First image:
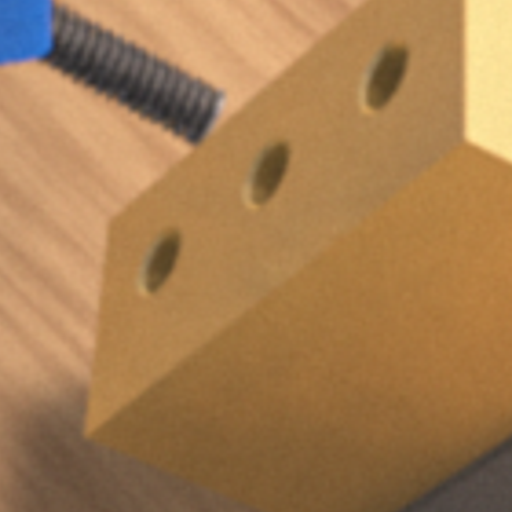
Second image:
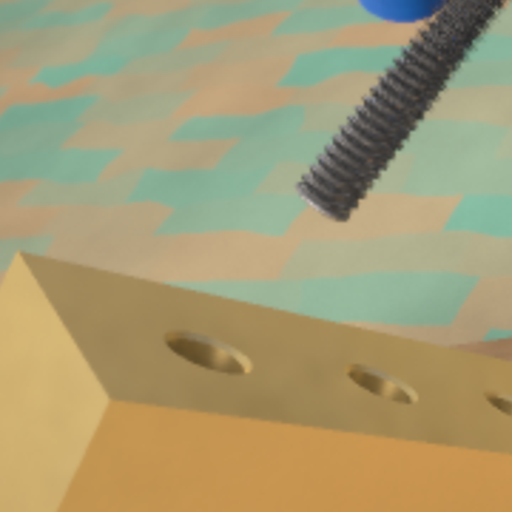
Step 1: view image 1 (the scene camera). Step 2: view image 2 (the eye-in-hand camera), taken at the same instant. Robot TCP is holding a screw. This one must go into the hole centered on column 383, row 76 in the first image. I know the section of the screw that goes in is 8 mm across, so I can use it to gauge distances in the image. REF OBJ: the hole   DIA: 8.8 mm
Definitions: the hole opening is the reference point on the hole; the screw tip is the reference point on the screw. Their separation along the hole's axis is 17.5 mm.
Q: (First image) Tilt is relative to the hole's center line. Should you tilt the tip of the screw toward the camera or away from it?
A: away
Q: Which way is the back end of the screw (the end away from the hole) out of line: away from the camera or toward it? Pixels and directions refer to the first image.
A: Away from the camera
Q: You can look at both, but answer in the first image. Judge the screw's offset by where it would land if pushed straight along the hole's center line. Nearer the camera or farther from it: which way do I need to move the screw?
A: Nearer the camera.
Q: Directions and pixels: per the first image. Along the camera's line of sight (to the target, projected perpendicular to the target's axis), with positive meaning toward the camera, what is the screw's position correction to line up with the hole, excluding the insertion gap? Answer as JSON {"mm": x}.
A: {"mm": 0.8}
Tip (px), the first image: (210, 119)
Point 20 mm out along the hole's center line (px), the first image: (249, 6)
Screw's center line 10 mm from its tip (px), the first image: (137, 80)
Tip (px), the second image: (320, 204)
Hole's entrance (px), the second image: (208, 352)
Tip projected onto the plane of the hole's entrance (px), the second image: (258, 332)
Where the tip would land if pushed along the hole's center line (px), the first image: (328, 177)
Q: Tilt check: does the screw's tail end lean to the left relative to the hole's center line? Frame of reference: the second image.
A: No
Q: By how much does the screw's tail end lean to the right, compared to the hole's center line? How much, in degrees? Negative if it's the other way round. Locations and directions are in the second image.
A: 12
